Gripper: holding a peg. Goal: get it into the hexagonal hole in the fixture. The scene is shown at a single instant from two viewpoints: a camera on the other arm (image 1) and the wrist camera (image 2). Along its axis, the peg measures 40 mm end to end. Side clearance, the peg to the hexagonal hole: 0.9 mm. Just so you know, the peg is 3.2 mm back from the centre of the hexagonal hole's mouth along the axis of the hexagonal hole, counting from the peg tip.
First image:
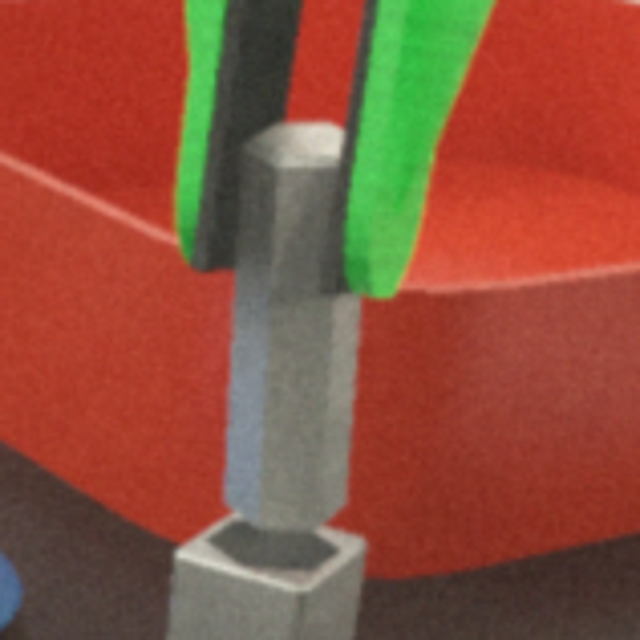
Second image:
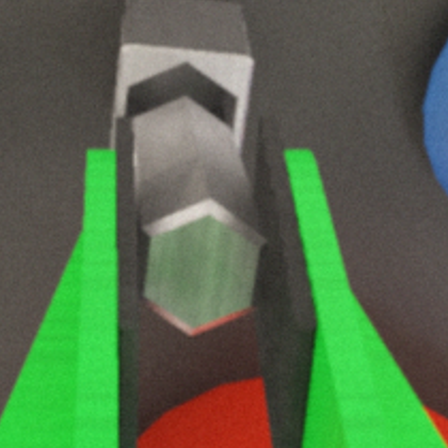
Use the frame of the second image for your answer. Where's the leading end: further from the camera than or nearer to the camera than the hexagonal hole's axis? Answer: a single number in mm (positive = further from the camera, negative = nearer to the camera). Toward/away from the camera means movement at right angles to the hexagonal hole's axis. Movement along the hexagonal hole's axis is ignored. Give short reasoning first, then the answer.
The second image: leading end at (178, 148), hexagonal hole at (179, 122)
The first image: leading end at (284, 511), hexagonal hole at (273, 545)
Let g be the gap along the axis, d the offset away from the second image's camera, and s the offset to the right in the second image
s ≈ -0.3 mm
In the second image it looks 3.0 mm out along the axis: 0.34 g + 0.94 d = 3.0
In the first image it looks 3.7 mm out along the axis: 0.93 g + 0.37 d + 0.09 s = 3.7
Solving: g = 3.2 mm, d = 2.0 mm
Answer: 2.0
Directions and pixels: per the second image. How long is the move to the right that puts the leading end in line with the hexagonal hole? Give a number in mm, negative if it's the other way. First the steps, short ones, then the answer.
Leading end at (178, 148), hexagonal hole at (179, 122)
Gap along the axis ≈ 3.2 mm
Pushed straight in, it lands at (177, 138)
Its miss has a component of 2.1 px to the left
Scale that way ≈ 8.46 px/mm
Offset = 2.1 / 8.46 = 0.2 mm
Answer: 0.2
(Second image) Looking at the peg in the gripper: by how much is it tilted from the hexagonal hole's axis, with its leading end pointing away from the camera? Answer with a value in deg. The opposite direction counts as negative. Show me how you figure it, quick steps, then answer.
If it were straight, the peg would be seen about 21° from end-on
It's seen about 16° from end-on
Its back end leans 21 - 16 = 5° nearer to the camera, so its leading end points further from the camera
Answer: 5
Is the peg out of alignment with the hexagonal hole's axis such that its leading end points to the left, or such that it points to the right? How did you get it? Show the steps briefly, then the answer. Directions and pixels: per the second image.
Leading end at (178, 148)
30 mm back along its center line: (194, 234)
If it were straight, that would be at (182, 260)
The difference has a component of 12.8 px to the right
At about 10.49 px/mm, that's 12.8 / 10.49 = 1.2 mm
Its back end leans asin(1.2 / 30) = 2° that way, so its leading end points to the left
Answer: Left
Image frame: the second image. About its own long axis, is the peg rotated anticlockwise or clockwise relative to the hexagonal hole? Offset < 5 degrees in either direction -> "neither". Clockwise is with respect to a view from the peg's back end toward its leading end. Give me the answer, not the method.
neither
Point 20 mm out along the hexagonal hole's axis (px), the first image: (296, 365)
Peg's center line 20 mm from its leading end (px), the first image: (295, 334)
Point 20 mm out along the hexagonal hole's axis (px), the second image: (181, 187)
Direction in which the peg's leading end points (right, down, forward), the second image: [0.00, -0.33, 0.94]
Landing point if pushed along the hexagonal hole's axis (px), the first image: (280, 539)
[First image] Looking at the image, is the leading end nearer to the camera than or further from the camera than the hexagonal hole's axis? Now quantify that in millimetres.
Further, 1.9 mm
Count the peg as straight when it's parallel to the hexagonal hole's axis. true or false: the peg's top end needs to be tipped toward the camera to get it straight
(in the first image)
false
